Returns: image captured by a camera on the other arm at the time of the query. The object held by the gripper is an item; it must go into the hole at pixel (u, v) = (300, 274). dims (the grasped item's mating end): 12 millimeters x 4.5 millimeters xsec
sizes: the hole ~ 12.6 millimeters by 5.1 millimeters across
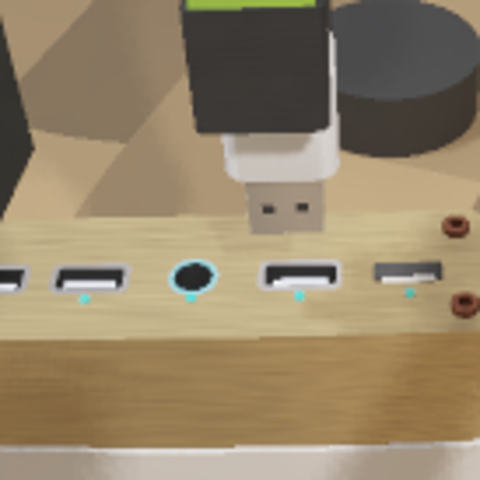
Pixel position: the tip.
(287, 225)
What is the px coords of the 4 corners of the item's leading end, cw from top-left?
(251, 216), (325, 214), (325, 234), (250, 235)
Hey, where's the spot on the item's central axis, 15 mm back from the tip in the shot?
(281, 152)
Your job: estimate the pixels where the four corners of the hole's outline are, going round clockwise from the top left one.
(265, 265), (335, 263), (335, 284), (264, 286)
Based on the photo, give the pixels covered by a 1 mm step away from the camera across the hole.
4.0
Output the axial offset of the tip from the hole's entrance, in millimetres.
19.3 mm
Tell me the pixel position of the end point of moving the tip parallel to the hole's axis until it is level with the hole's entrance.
(295, 307)
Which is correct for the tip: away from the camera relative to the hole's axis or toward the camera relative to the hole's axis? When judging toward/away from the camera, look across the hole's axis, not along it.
toward
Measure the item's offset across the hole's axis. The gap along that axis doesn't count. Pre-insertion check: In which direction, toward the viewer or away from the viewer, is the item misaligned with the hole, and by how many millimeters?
Toward the viewer, 7.7 mm
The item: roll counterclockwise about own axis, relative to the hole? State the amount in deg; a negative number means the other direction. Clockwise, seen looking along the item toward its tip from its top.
0.0
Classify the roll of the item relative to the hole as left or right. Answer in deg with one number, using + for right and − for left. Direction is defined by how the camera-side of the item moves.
0.0
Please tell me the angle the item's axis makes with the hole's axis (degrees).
0.0°
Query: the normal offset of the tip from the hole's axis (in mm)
7.8 mm
